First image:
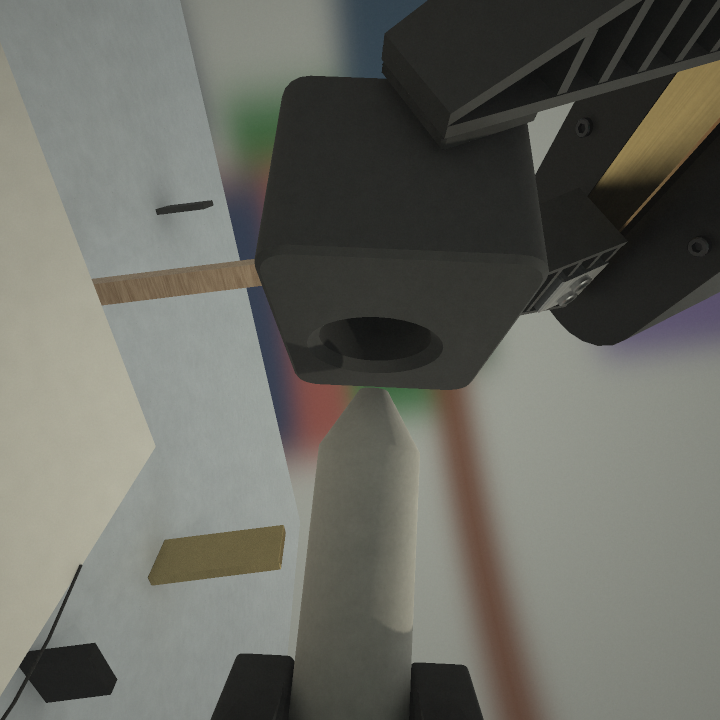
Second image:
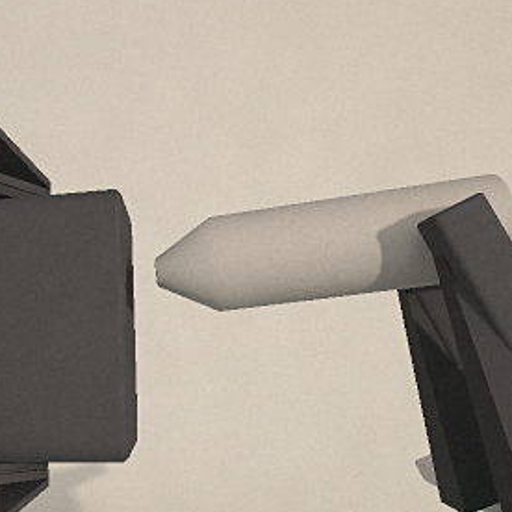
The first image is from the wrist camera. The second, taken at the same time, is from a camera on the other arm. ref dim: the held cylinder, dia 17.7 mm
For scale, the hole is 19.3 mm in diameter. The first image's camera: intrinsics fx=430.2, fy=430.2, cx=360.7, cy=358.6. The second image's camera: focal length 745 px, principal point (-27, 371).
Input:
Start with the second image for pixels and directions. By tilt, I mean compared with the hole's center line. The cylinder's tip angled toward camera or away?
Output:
toward

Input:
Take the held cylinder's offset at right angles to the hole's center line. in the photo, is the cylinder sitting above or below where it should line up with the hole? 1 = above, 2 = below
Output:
1

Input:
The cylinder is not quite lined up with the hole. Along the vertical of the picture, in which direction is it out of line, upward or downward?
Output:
Upward

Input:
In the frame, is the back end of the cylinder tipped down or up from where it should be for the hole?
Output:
up

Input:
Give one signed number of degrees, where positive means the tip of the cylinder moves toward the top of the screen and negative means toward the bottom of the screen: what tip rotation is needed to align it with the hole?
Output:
5
